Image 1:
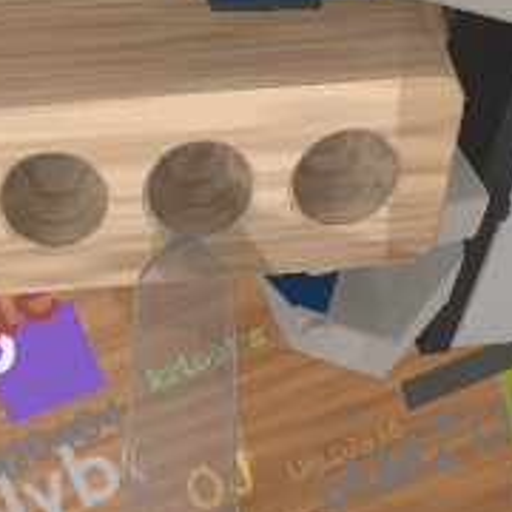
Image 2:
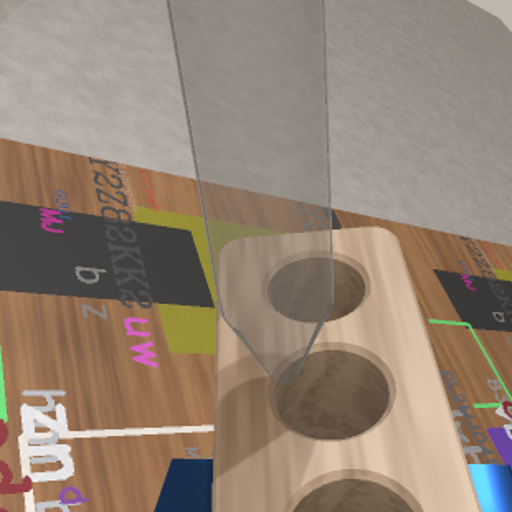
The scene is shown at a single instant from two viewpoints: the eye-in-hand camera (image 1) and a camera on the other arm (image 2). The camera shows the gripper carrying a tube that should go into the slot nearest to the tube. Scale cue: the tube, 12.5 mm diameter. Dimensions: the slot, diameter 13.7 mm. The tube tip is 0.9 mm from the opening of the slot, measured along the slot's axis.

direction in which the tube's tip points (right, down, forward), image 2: [0.03, 0.78, 0.62]
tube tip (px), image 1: (186, 236)
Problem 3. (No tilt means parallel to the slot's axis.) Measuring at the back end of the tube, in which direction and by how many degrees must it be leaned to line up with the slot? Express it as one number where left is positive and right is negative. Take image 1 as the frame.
-6°
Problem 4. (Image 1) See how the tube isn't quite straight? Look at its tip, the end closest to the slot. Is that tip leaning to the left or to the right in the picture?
Right
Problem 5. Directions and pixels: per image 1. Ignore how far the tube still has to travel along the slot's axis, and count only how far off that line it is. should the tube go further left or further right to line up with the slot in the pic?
further right
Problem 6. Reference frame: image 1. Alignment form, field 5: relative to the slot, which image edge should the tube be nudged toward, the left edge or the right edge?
Right edge
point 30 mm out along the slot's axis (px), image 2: (322, 164)
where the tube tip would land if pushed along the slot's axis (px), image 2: (284, 379)
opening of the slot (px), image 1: (201, 194)
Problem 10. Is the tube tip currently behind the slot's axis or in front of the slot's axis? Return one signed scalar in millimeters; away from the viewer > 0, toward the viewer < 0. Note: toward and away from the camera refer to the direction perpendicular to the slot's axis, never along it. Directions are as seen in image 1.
5.1
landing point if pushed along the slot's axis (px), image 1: (185, 231)
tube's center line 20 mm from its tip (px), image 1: (183, 340)
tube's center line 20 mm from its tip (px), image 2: (269, 228)
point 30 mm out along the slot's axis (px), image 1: (225, 358)
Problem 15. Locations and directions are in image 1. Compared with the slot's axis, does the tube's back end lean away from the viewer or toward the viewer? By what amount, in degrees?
toward, 1°
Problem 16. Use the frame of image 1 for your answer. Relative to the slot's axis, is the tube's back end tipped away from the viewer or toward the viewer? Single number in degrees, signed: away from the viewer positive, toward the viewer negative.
-1
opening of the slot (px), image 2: (331, 388)
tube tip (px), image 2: (284, 374)
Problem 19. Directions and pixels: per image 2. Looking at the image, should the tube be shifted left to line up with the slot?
No
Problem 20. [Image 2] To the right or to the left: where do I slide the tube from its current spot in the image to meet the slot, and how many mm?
To the right, 5.5 mm
